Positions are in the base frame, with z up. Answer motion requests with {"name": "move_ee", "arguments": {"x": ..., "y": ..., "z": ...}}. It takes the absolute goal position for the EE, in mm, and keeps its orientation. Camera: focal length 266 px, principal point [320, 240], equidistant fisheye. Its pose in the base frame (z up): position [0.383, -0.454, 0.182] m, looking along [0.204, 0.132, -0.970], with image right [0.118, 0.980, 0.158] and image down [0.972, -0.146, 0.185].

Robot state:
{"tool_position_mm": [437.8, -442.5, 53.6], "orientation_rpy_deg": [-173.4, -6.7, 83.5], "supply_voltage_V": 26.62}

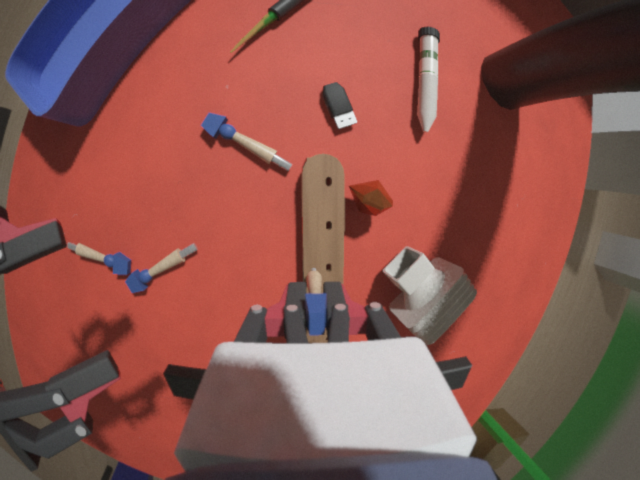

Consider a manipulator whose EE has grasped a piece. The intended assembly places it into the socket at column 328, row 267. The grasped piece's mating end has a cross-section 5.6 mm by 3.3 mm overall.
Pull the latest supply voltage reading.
26.62 V

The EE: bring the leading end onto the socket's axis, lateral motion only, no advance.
{"name": "move_ee", "arguments": {"x": 439.7, "y": -431.0, "z": 53.6}}
